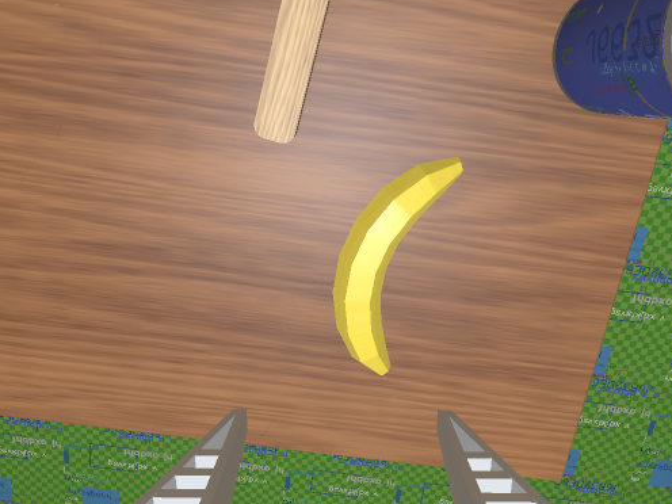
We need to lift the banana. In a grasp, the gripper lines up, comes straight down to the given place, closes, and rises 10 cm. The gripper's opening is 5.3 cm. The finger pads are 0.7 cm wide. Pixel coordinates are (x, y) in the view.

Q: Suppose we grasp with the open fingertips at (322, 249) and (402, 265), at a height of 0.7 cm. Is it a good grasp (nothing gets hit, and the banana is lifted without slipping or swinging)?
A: Yes.
